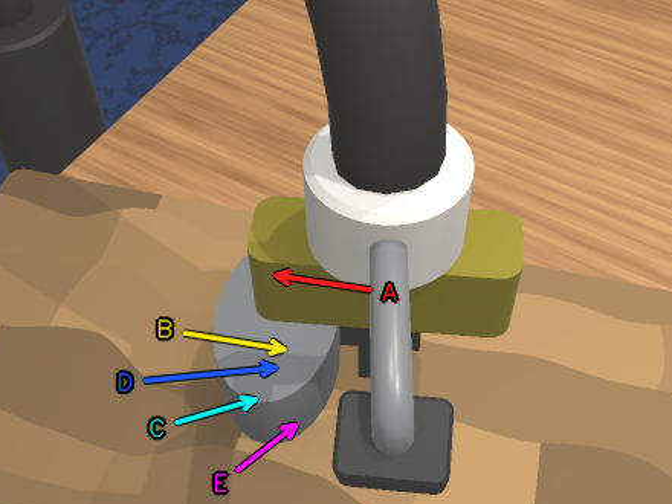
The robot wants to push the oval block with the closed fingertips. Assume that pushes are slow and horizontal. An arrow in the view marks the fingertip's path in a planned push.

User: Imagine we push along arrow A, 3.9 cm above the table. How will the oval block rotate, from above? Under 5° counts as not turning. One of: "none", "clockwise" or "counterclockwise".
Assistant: counterclockwise
